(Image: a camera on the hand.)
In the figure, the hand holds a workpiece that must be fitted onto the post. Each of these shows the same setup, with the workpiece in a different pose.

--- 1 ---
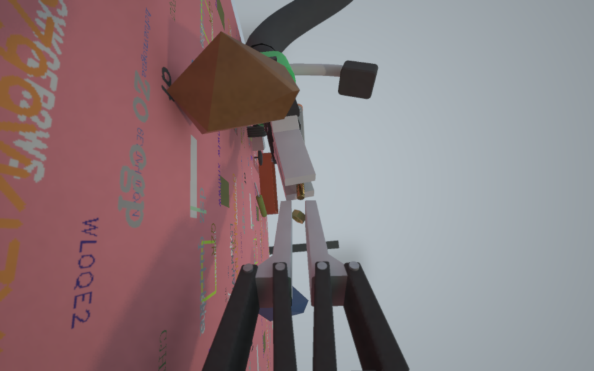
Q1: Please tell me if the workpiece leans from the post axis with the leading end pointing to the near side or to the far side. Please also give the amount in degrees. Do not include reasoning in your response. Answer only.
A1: near side, 9 deg
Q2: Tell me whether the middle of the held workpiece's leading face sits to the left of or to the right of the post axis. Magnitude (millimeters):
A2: left, 0.6 mm
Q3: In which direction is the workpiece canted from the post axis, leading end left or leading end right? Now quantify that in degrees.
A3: right, 33 deg

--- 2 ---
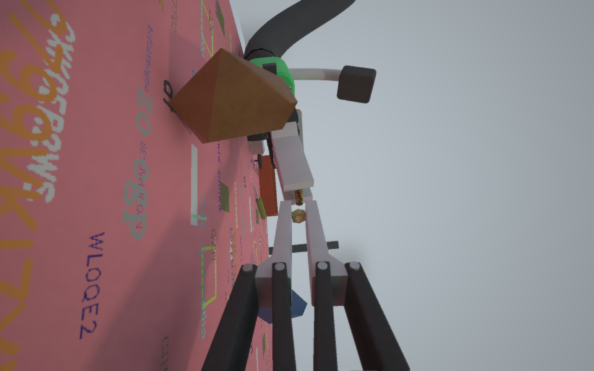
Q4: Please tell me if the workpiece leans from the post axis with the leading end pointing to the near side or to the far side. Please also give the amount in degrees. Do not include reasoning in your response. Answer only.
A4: far side, 6 deg
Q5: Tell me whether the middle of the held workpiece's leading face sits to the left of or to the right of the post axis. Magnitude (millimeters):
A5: left, 1.2 mm
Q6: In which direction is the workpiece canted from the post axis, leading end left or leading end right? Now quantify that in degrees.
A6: left, 10 deg

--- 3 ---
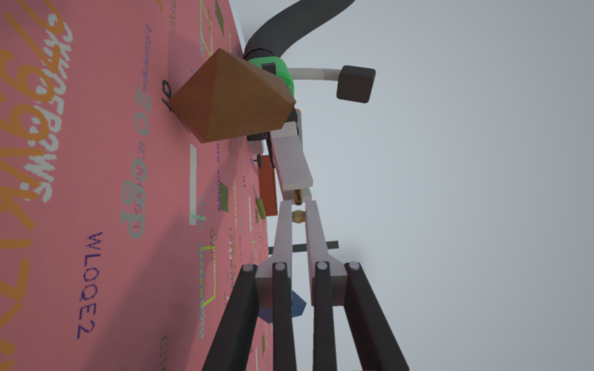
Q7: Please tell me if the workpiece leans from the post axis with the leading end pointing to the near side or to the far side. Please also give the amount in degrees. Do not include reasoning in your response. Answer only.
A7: 0 deg
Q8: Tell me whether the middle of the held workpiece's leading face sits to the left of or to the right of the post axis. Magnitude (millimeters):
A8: left, 0.1 mm
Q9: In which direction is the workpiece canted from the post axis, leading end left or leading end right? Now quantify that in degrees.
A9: 0 deg

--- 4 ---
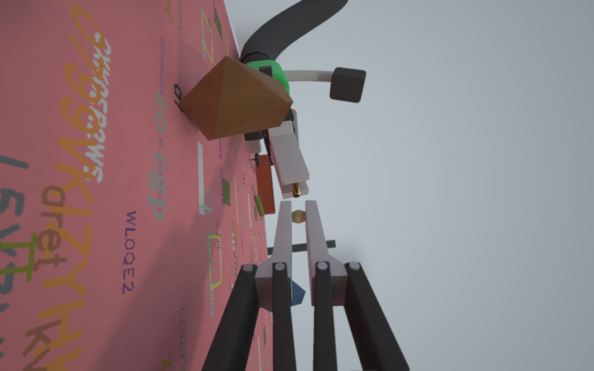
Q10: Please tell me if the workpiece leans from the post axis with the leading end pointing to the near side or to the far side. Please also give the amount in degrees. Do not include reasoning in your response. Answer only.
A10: 0 deg
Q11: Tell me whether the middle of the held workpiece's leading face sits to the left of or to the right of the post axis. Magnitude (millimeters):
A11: right, 0.8 mm
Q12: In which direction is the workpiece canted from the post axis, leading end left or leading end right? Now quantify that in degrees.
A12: left, 2 deg

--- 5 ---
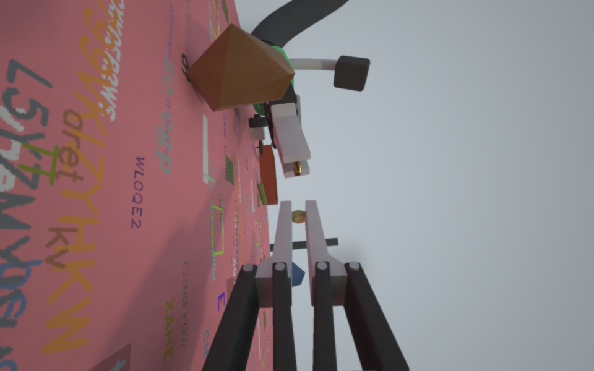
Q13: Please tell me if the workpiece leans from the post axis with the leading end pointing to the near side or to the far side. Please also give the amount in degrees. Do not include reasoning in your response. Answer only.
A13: 0 deg
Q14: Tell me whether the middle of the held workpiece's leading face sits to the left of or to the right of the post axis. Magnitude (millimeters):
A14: 0.0 mm
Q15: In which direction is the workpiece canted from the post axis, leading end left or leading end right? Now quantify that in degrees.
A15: 0 deg

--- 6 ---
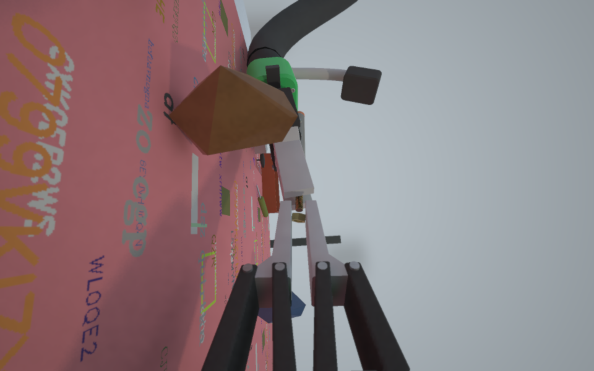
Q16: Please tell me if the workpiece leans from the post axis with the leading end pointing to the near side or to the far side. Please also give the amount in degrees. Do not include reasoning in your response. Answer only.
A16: near side, 18 deg
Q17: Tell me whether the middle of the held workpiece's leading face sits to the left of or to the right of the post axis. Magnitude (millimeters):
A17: 0.0 mm
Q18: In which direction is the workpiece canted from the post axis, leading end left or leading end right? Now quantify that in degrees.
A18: right, 8 deg

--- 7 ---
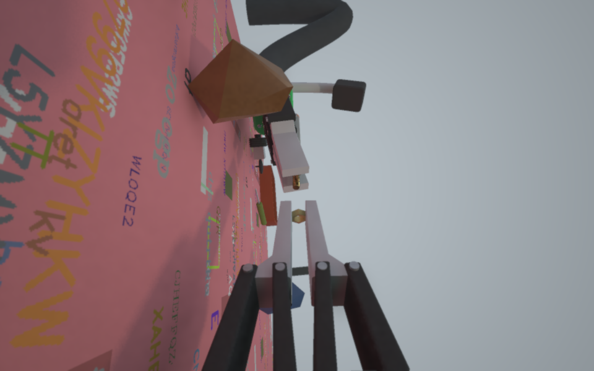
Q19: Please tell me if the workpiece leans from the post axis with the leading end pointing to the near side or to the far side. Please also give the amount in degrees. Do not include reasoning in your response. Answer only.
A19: 0 deg
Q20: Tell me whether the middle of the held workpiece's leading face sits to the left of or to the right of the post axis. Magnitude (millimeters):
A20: right, 1.2 mm
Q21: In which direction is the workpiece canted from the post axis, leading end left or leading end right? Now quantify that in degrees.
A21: left, 2 deg

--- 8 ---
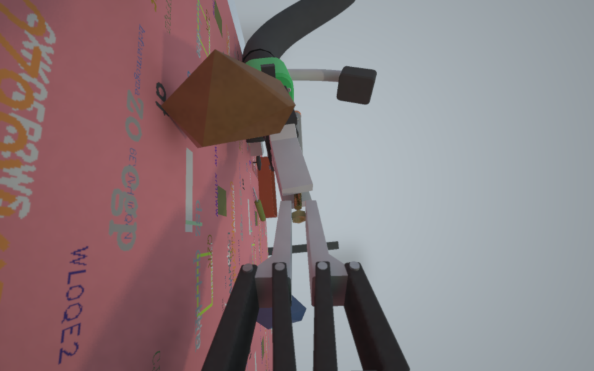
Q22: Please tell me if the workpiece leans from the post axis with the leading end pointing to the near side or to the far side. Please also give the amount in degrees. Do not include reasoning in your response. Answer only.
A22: near side, 2 deg
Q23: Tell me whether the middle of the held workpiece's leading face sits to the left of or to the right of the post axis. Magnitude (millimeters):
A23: left, 0.1 mm
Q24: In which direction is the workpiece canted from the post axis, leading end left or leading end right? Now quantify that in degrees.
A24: left, 8 deg
